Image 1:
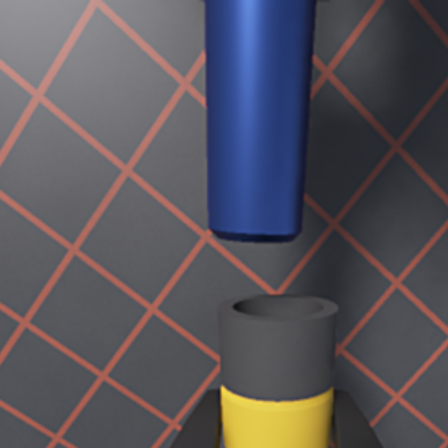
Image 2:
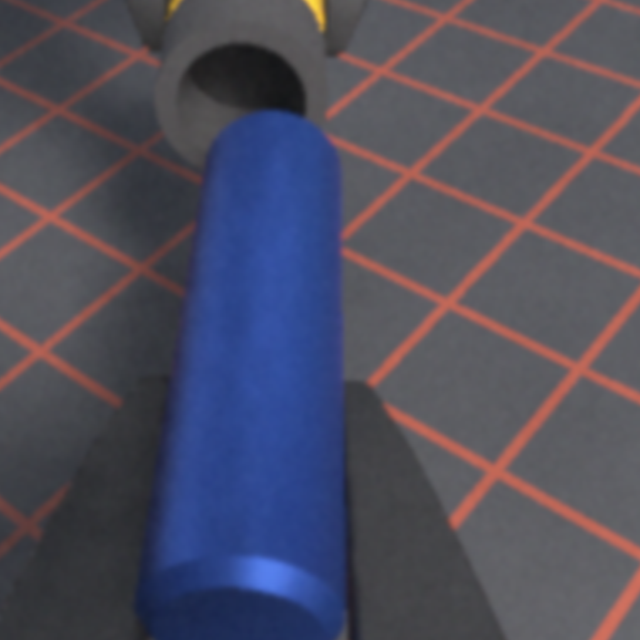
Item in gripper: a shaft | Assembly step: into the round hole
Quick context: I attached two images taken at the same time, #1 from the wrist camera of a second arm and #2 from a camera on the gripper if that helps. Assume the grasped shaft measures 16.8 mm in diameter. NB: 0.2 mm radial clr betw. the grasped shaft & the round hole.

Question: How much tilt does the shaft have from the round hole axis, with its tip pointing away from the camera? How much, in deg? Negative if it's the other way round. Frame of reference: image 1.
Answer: 0
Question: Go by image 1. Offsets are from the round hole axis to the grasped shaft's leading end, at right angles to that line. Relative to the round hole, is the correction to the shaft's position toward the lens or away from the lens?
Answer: Toward the lens
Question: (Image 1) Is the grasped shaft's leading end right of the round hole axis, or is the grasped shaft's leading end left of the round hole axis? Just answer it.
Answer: left
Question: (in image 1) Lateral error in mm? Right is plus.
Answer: -4 mm
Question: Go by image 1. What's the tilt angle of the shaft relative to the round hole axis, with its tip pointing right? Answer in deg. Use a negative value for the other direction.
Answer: -2
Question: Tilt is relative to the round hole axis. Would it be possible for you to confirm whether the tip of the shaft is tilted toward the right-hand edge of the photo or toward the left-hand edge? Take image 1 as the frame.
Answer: It is tilted toward the left-hand edge.
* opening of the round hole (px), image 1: (277, 306)
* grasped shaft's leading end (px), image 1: (254, 239)
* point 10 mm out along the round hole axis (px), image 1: (278, 250)
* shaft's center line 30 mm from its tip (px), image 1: (259, 31)
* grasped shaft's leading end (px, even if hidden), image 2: (273, 166)
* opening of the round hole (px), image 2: (241, 104)
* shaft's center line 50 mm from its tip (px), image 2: (249, 483)
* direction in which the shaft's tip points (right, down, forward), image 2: [0.05, -0.73, 0.68]
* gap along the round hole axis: 12 mm
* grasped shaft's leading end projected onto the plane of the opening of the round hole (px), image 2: (273, 116)
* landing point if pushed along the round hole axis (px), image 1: (255, 304)
